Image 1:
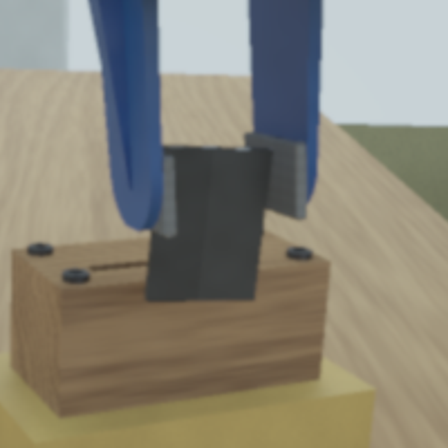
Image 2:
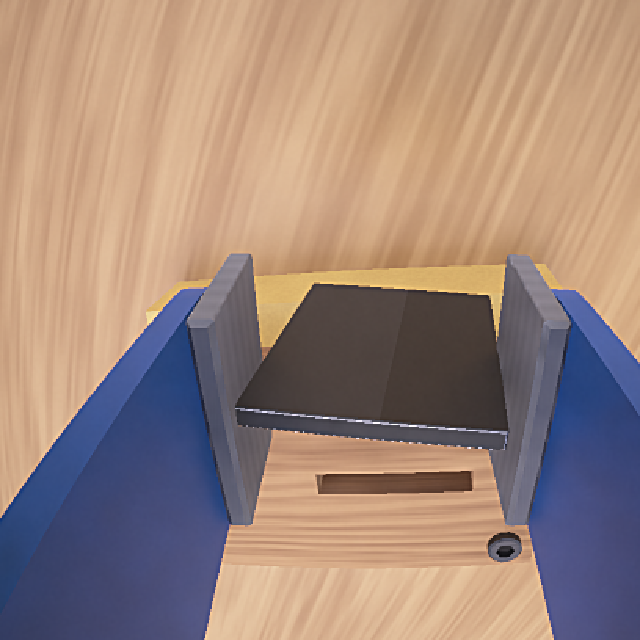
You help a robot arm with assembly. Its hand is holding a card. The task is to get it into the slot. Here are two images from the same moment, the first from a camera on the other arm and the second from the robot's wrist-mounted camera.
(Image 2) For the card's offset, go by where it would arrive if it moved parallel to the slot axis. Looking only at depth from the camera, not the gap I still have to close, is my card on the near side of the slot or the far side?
It's on the near side.
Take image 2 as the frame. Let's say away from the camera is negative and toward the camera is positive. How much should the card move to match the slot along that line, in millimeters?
-34.0 mm
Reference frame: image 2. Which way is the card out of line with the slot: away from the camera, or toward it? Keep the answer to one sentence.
It is out of line toward the camera.
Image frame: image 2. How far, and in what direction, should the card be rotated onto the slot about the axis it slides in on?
5 degrees counterclockwise
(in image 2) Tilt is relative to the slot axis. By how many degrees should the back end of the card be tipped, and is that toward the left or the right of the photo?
4°, toward the right.
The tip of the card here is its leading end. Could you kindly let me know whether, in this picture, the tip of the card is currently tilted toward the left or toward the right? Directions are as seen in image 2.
The tip is tilted toward the right.
